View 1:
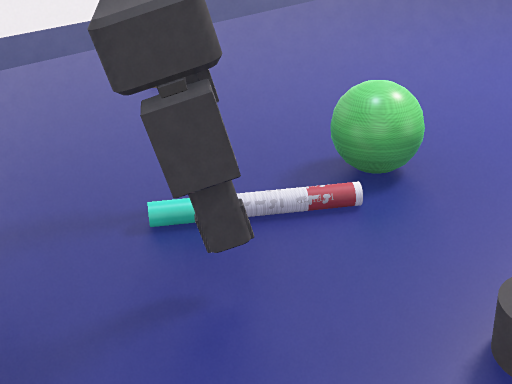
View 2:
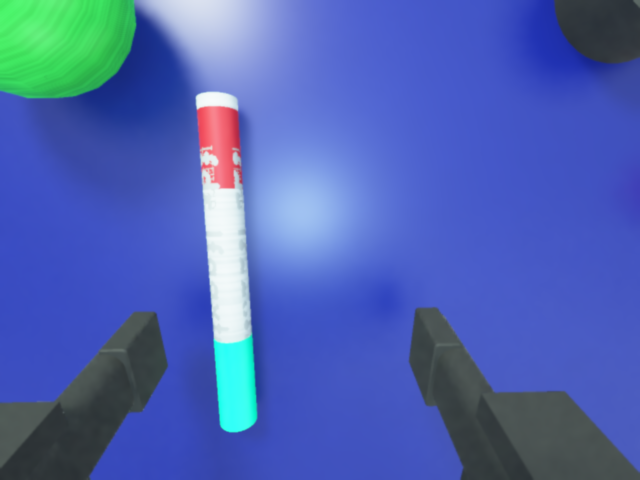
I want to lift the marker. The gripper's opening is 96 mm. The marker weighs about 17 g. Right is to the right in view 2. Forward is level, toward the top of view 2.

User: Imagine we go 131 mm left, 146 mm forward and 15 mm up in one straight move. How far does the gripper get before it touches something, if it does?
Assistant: About 151 mm
